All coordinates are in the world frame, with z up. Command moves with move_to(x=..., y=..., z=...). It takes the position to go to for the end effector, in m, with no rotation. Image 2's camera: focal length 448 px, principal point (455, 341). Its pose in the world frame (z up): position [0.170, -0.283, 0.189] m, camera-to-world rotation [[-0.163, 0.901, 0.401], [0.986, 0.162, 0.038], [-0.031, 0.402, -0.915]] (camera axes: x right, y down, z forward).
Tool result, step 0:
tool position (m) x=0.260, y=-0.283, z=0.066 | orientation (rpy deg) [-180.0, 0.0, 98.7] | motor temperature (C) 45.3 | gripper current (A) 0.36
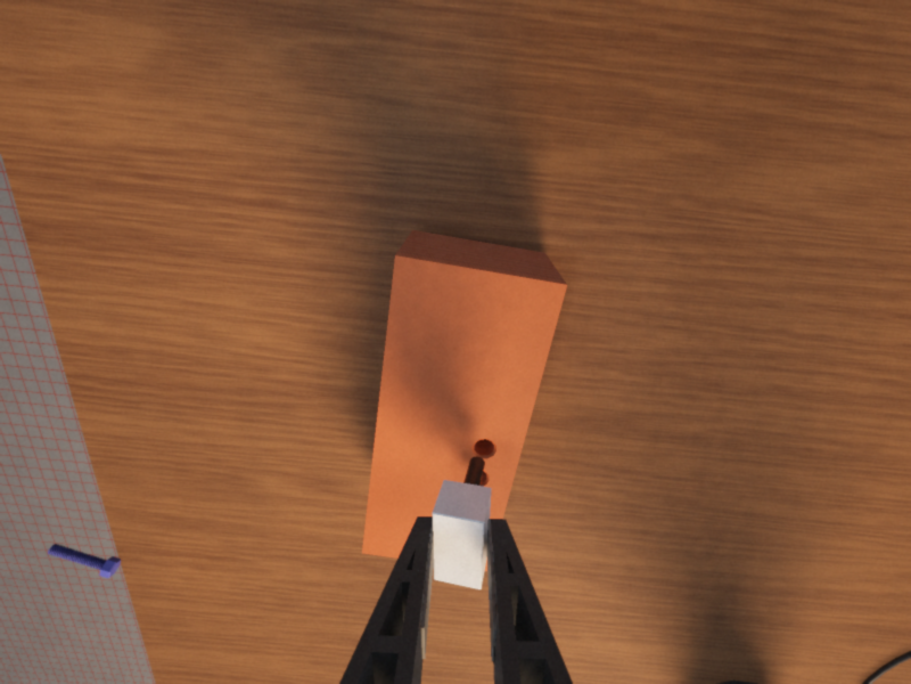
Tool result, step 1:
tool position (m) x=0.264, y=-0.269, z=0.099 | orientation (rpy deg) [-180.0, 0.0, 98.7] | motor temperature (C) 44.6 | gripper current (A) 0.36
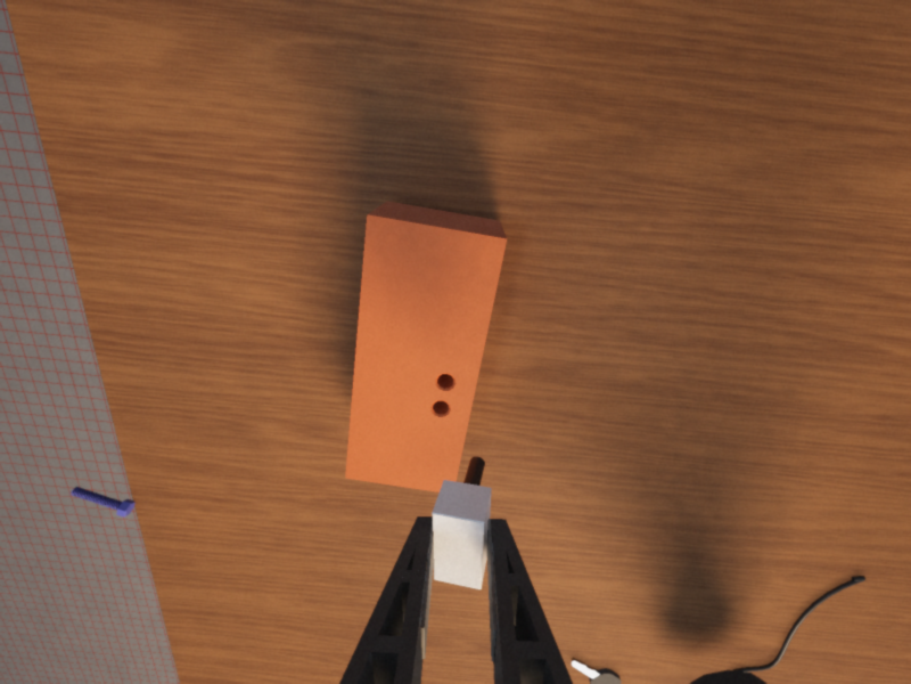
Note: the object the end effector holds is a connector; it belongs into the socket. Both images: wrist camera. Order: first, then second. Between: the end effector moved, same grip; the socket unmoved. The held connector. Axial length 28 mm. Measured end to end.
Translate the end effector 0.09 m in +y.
move_to(x=0.264, y=-0.179, z=0.099)
